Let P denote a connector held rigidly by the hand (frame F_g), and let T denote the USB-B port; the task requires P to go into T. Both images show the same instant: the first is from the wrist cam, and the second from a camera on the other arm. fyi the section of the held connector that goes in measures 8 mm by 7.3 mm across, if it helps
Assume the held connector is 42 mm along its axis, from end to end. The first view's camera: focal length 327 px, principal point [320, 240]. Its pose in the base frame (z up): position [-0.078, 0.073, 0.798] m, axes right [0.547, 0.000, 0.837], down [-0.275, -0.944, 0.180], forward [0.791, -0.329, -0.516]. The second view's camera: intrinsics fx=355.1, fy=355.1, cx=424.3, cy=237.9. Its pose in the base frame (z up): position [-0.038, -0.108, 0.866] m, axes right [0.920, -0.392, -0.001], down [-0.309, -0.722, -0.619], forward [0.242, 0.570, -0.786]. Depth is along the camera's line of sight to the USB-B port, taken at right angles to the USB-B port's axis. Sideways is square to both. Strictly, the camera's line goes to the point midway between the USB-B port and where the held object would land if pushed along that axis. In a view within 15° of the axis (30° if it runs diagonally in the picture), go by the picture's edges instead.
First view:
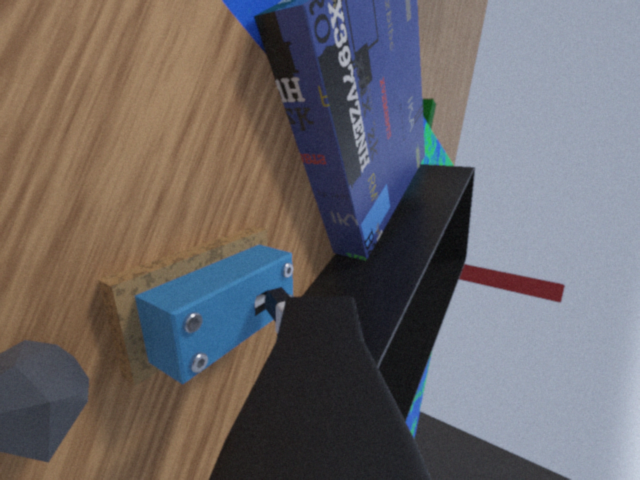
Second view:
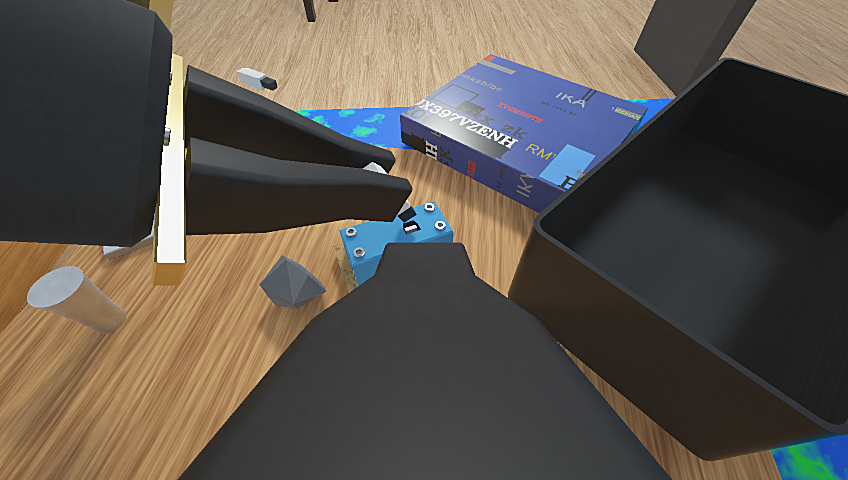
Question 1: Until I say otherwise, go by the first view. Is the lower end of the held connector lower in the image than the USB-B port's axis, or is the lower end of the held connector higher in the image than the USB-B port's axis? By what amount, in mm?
Higher, 3.5 mm
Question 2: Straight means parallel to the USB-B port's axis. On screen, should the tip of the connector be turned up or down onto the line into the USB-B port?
down
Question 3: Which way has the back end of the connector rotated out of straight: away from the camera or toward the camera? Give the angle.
Toward the camera, 18°
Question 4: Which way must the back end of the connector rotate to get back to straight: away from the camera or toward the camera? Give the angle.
Away from the camera, 18°
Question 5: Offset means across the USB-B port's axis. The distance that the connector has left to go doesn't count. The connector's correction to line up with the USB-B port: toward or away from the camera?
Away
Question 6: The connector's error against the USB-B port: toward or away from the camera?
Toward
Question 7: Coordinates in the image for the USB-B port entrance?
[262, 302]
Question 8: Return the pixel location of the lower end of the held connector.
[274, 296]
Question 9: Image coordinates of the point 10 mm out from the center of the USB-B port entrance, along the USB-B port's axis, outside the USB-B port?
[282, 309]
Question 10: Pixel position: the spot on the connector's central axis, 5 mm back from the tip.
[280, 303]
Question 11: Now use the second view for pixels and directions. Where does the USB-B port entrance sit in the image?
[410, 226]
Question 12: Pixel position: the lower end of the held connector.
[408, 213]
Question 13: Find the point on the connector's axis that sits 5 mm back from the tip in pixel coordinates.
[404, 209]
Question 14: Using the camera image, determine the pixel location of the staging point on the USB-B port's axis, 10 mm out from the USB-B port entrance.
[410, 214]
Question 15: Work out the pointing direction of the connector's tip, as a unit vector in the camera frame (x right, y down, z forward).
[0.36, 0.36, 0.86]
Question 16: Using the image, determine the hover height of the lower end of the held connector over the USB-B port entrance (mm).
6.1 mm
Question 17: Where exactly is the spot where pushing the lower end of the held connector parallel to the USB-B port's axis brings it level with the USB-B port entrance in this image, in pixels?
[408, 221]
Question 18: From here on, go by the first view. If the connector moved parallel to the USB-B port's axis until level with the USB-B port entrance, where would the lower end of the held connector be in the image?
[262, 292]
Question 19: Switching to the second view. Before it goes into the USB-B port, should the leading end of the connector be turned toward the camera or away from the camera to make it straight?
toward
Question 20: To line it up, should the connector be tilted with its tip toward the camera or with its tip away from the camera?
Tilt it 14° with its tip toward the camera.
